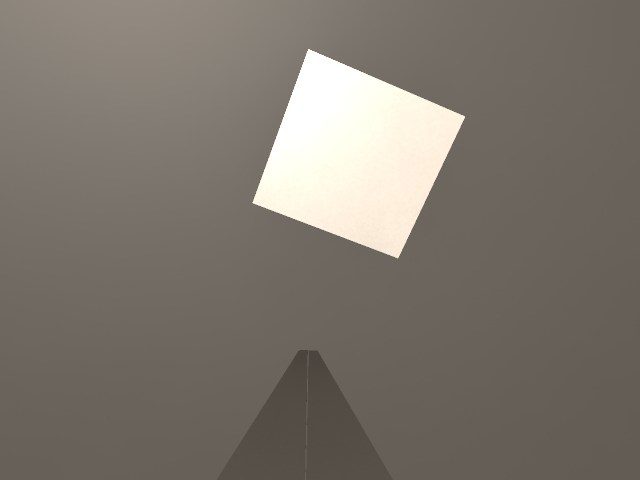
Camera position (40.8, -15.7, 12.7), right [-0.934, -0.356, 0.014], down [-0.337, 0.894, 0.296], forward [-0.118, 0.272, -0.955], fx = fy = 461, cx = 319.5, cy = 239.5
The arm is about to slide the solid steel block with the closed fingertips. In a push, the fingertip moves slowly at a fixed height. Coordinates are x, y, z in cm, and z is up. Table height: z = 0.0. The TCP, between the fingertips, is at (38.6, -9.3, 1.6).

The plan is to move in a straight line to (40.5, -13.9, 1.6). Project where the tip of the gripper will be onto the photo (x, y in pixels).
(299, 177)

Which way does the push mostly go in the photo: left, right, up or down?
up

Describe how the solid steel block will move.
It slides, and turns clockwise by about 20° (seen from above).
